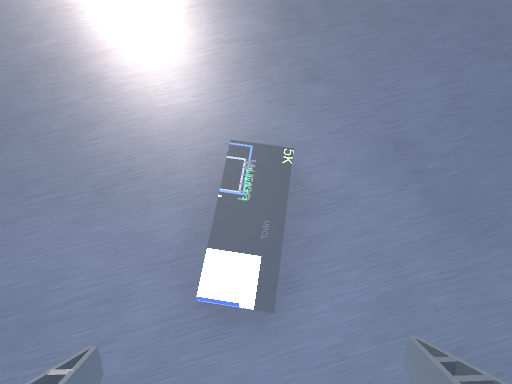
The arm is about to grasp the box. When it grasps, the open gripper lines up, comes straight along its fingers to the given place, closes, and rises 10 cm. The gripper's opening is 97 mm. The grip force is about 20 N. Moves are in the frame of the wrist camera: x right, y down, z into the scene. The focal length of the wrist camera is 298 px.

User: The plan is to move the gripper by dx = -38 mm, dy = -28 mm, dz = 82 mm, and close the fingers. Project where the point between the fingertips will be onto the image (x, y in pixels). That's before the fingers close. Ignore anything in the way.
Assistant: [190, 231]

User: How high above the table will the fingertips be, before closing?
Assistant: 22 mm

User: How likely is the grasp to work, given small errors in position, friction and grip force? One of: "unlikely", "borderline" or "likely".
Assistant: unlikely

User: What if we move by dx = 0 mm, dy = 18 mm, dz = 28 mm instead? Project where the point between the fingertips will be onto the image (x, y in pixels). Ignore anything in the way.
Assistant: [254, 361]

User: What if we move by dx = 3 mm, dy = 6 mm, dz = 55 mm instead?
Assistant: [260, 307]

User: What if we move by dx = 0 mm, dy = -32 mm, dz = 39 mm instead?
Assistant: [254, 236]
